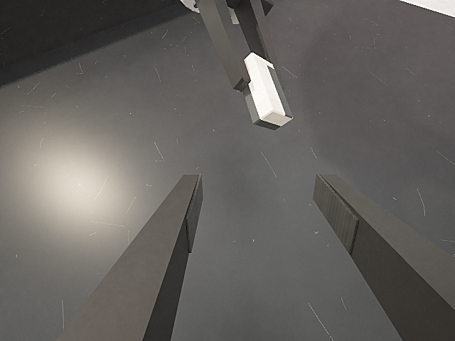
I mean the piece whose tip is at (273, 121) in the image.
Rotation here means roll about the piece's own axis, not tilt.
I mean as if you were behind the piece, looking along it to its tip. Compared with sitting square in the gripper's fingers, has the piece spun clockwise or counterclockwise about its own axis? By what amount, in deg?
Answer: Counterclockwise, 10 degrees
